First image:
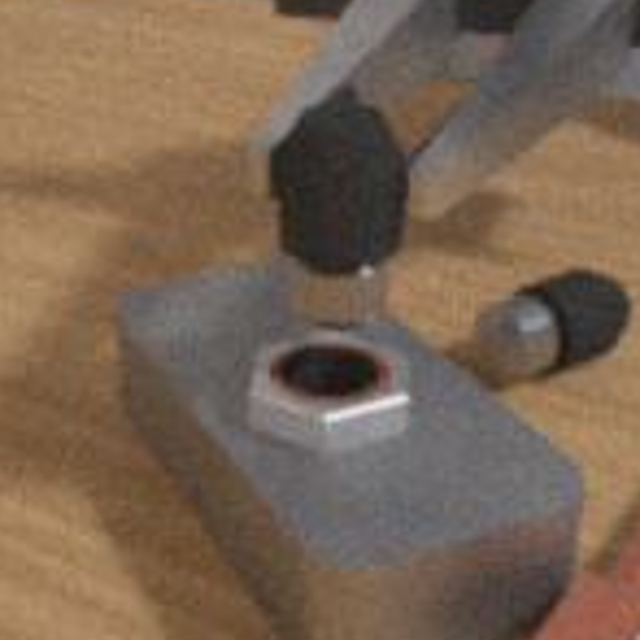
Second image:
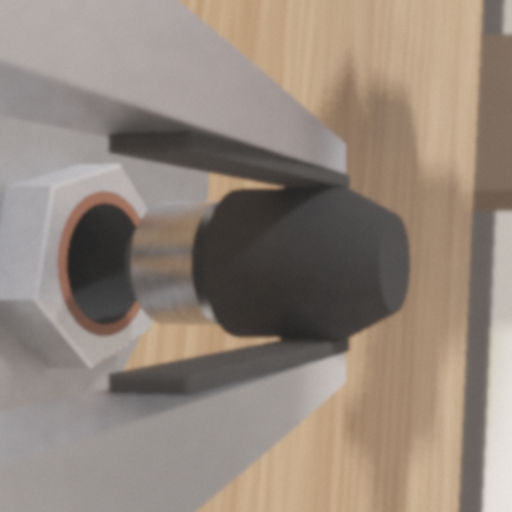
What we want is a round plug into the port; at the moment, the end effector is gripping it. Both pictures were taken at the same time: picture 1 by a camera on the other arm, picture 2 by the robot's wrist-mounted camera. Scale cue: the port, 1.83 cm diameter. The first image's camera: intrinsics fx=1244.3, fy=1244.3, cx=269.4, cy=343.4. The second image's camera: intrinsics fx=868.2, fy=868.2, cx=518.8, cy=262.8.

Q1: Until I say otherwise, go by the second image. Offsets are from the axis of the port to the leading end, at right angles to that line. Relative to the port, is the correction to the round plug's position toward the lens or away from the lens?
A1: Away from the lens

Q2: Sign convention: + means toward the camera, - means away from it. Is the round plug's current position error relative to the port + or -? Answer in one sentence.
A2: The error is +.

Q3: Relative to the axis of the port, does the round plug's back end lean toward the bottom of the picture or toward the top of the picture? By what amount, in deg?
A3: 0 degrees
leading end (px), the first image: (338, 313)
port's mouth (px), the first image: (329, 371)
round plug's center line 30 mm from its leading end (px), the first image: (341, 151)
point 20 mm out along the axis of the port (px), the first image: (331, 269)
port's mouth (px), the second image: (107, 263)
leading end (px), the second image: (151, 263)
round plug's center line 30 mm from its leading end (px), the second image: (350, 263)
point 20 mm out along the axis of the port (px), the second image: (231, 263)
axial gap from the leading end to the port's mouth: 9.7 mm
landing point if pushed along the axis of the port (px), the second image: (90, 263)
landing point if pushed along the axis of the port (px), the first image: (337, 361)
